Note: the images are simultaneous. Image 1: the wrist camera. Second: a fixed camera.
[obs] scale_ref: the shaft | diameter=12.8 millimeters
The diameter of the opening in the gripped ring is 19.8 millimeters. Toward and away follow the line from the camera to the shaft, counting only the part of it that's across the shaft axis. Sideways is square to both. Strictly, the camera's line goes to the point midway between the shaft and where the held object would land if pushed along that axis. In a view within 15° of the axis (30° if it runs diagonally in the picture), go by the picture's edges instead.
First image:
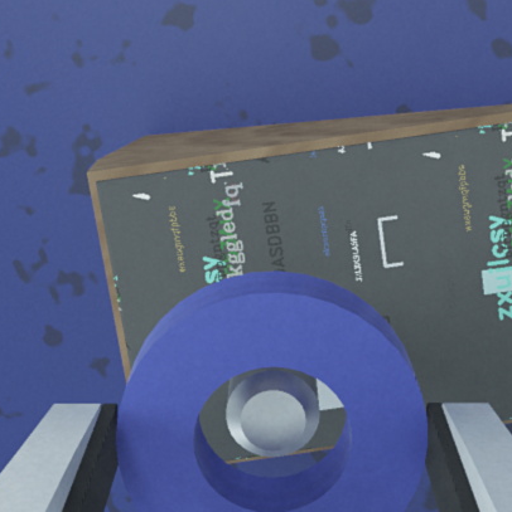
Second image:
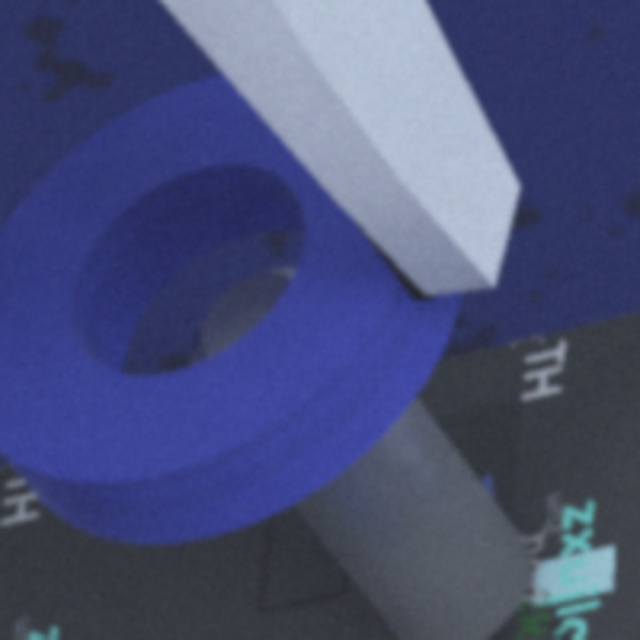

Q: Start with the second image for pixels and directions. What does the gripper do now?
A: It's lined up and straight, so guide it straight on.
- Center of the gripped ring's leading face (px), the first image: [273, 409]
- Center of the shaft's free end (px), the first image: [273, 420]
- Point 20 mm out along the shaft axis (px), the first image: [272, 502]
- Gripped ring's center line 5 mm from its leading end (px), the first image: [272, 427]
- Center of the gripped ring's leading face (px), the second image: [238, 333]
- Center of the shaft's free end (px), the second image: [253, 319]
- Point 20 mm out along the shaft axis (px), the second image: [133, 164]
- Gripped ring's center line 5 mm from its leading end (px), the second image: [208, 295]
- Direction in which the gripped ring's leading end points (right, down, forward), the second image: [0.34, 0.65, 0.68]
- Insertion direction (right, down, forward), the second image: [0.34, 0.66, 0.67]
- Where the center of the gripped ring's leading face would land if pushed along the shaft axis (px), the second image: [246, 343]
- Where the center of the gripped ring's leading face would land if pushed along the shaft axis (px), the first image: [273, 404]
